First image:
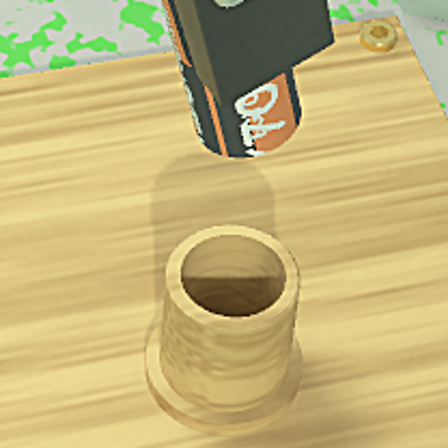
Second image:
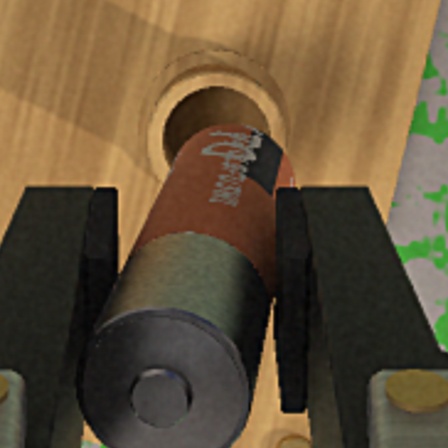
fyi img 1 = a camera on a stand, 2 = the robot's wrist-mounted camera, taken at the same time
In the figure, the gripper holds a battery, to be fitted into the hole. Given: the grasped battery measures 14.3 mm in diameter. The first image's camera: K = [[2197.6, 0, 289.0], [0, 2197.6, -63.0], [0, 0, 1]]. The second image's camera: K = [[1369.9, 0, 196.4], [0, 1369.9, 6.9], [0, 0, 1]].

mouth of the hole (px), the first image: (233, 275)
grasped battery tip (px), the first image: (248, 120)
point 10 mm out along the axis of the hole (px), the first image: (238, 229)
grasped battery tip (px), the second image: (233, 182)
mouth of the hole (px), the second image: (216, 140)
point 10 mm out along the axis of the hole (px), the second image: (218, 149)
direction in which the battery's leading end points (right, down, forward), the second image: [0.14, -0.21, 0.97]
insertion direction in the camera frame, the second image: [0.00, -0.01, 1.00]
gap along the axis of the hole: 33.8 mm
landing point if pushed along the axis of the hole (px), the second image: (225, 147)
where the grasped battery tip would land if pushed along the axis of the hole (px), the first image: (231, 283)
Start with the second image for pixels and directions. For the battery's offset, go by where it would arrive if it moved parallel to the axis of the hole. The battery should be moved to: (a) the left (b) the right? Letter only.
a
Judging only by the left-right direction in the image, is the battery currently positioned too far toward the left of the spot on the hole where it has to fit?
No
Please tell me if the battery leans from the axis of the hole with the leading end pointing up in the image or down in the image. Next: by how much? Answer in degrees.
11.3° up
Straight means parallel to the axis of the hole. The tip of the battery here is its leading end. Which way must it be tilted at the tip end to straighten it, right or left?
left
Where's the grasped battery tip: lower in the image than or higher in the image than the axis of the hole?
lower
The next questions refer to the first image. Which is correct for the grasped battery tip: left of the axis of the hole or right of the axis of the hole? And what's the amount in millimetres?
0.1 mm left
